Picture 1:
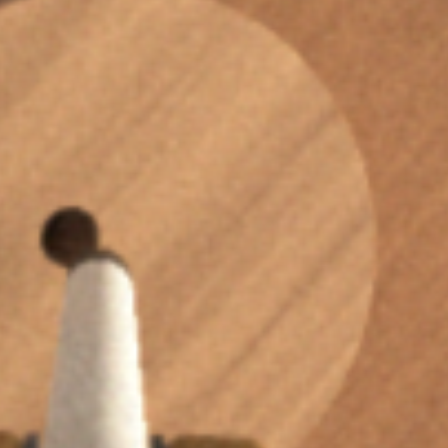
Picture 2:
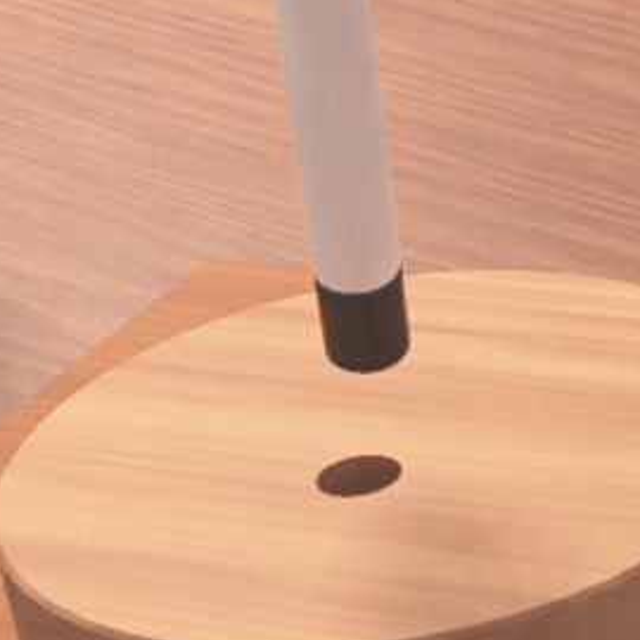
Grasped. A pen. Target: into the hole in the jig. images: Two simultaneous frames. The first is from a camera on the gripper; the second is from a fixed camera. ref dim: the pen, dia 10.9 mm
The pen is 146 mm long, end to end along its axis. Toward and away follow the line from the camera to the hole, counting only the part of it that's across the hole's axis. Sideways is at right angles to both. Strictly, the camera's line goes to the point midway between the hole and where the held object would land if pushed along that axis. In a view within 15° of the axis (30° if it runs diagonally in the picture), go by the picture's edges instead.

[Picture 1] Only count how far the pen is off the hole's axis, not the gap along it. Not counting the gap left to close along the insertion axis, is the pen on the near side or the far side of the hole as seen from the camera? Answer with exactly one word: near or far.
far
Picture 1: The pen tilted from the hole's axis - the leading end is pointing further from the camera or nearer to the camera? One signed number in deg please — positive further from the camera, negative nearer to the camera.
16
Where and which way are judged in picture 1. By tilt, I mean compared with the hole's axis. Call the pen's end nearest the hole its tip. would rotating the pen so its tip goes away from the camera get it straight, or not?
no
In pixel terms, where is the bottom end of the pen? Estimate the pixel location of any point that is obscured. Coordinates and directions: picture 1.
[98, 277]
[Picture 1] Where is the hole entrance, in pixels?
[70, 237]
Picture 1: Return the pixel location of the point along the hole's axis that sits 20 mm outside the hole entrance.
[104, 256]
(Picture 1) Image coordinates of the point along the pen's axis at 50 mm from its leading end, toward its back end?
[96, 339]
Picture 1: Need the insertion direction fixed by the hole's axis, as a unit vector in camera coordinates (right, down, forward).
[-0.30, -0.11, 0.95]
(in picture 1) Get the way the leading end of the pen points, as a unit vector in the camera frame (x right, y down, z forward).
[0.01, -0.10, 1.00]
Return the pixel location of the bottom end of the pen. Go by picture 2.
[368, 349]
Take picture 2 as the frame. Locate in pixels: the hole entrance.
[358, 475]
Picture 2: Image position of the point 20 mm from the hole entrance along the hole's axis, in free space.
[332, 337]
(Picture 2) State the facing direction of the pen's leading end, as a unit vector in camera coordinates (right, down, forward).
[0.00, 0.69, 0.72]
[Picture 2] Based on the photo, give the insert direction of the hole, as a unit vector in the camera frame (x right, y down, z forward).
[0.10, 0.87, 0.49]
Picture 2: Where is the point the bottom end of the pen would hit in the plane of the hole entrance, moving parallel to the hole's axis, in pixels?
[390, 467]
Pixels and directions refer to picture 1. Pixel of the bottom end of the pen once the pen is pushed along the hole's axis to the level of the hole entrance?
[69, 260]
